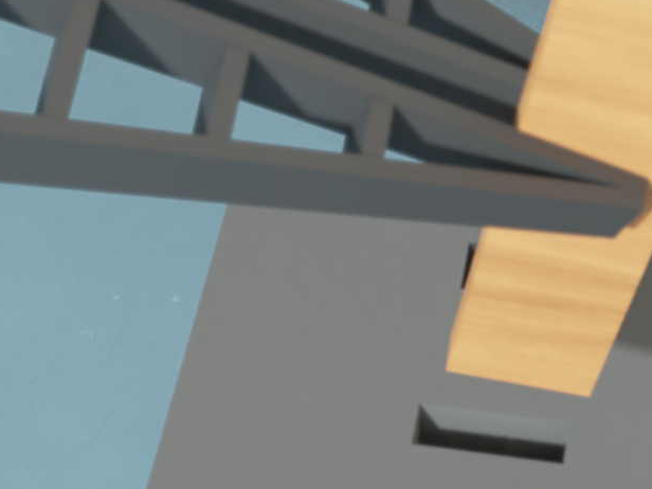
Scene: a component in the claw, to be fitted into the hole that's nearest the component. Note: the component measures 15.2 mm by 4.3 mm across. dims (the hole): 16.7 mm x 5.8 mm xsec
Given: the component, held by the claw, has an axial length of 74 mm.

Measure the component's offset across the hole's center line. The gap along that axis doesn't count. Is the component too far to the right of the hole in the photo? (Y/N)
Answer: Y

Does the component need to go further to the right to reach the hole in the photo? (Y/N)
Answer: N

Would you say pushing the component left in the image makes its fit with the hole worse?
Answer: No

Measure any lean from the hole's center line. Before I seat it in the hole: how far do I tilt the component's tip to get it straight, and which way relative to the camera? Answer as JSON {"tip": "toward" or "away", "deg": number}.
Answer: {"tip": "toward", "deg": 10}

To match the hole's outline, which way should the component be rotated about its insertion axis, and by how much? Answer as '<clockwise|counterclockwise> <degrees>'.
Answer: clockwise 2

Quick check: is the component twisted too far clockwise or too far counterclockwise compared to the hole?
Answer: counterclockwise

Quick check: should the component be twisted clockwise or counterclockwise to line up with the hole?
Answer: clockwise

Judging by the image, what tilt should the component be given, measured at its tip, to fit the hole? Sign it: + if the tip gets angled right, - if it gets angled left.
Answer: 7°
